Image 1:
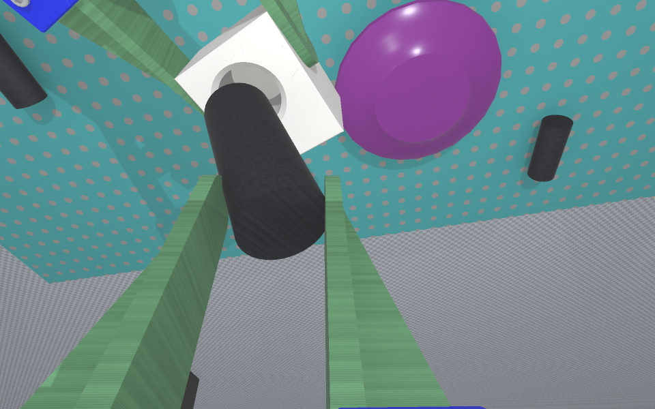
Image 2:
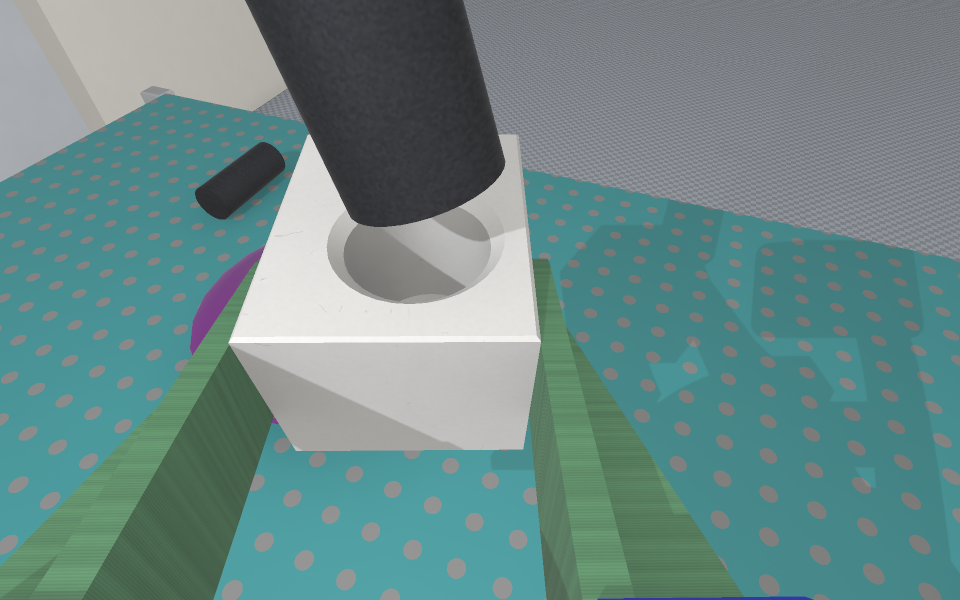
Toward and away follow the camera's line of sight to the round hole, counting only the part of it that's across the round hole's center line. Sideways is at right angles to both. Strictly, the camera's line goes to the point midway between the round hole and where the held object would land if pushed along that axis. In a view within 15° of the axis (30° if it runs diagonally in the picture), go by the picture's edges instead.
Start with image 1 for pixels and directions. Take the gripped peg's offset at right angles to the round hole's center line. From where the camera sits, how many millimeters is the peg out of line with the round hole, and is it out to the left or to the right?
1.3 mm, to the left
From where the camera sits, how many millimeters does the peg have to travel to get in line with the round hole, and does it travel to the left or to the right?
1.3 mm, to the right
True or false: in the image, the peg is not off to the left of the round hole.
False
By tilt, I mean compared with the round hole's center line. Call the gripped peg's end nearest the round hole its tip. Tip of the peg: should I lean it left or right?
Right.
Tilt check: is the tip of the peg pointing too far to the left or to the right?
left
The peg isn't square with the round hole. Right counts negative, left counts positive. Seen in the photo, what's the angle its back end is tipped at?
-19°
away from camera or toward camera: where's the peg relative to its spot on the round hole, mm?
away from camera, 1.6 mm
